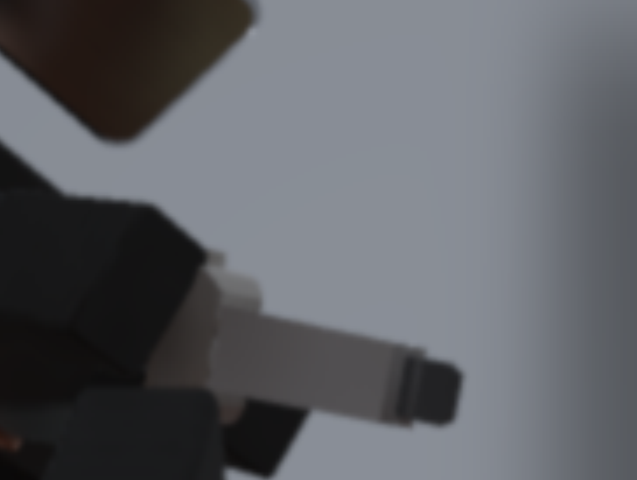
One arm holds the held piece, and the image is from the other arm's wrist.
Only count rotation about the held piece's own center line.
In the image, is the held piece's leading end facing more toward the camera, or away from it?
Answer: Toward
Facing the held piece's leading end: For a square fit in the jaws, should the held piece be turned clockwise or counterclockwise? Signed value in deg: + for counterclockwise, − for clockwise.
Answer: -24
